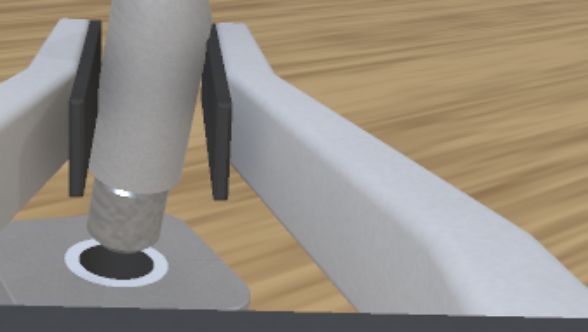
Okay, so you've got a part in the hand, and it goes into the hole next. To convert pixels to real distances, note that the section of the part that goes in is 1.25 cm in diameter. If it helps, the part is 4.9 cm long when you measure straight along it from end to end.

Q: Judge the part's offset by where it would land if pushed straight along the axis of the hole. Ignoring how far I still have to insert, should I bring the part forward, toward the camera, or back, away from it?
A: I should bring it back.
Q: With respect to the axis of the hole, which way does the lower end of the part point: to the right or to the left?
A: Left
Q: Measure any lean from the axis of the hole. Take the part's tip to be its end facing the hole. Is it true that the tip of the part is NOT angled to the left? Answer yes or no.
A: no
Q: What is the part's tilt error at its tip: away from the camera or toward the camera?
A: The tip is off by 9° away from the camera.
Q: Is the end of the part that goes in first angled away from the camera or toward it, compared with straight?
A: away
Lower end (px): [121, 238]
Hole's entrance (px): [116, 261]
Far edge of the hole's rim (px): [118, 244]
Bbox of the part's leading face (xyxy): [96, 223, 147, 253]
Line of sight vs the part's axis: 56 degrees
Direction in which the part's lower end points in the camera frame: [-0.16, 0.90, 0.40]
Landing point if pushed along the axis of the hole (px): [117, 273]
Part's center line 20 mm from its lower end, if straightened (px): [134, 127]
